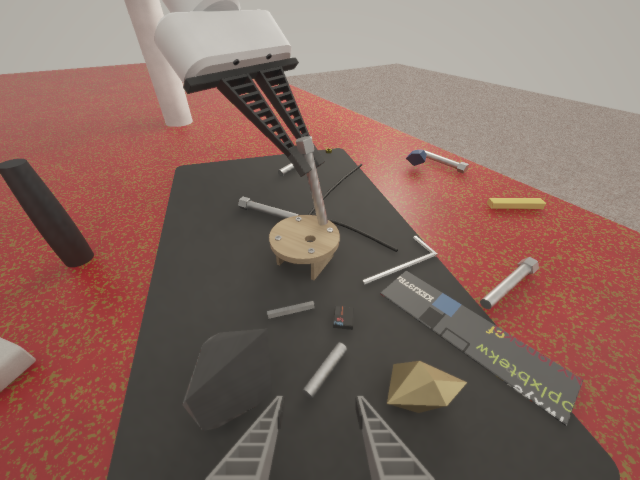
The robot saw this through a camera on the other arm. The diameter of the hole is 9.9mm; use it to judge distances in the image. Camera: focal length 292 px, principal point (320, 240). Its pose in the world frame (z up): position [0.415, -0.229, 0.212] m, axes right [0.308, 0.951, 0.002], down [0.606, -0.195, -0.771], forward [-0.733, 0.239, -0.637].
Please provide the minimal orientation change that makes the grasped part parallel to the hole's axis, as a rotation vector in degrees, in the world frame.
[-9, 12, 0]
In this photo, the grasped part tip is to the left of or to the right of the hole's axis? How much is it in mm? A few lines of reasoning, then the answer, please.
Leading end at (323, 222), hole at (310, 238)
Gap along the axis ≈ 2.6 mm
Pushed straight in, it lands at (323, 225)
Its miss has a component of 13.1 px right
Scale that way ≈ 1.1 px/mm
Offset = 13.1 / 1.1 = 11.9 mm
Answer: 11.9 mm right
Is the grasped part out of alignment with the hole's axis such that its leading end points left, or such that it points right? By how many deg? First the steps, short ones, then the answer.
Leading end at (323, 222)
50 mm back along its center line: (311, 171)
If it were straight, that would be at (323, 173)
The difference has a component of 12.5 px left
At about 1.2 px/mm, that's 12.5 / 1.2 = 10.4 mm
Its rear end leans asin(10.4 / 50) = 12° that way, so its leading end points right
Answer: 12° right
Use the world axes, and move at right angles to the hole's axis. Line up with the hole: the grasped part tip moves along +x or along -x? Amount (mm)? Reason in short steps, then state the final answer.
Move right ≈ -11.9 mm, along [0.30, 0.95, 0.00]
Move to the far side ≈ -20.0 mm, along [-0.95, 0.30, 0.00]
x: -11.9 × 0.3 + -20.0 × -0.95 = 15.4 mm
Answer: 15.4 mm +x
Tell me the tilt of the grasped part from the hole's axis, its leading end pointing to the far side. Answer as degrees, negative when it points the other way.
-9
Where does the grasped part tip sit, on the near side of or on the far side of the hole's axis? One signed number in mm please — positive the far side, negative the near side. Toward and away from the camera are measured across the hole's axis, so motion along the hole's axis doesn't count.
20.0
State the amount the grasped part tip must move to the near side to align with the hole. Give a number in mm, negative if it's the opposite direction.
20.0
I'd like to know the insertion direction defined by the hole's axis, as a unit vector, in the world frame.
[0.00, 0.00, -1.00]
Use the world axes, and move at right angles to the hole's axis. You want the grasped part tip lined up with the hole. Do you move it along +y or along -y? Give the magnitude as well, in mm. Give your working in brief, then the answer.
Move right ≈ -11.9 mm, along [0.30, 0.95, 0.00]
Move to the far side ≈ -20.0 mm, along [-0.95, 0.30, 0.00]
y: -11.9 × 0.95 + -20.0 × 0.3 = -17.3 mm
Answer: 17.3 mm -y
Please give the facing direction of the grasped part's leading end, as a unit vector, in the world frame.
[0.20, 0.16, -0.97]
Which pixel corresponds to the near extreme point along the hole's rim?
(310, 242)
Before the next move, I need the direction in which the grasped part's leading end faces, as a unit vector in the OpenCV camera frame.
[0.21, 0.84, 0.50]
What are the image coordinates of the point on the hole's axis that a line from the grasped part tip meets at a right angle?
(310, 236)
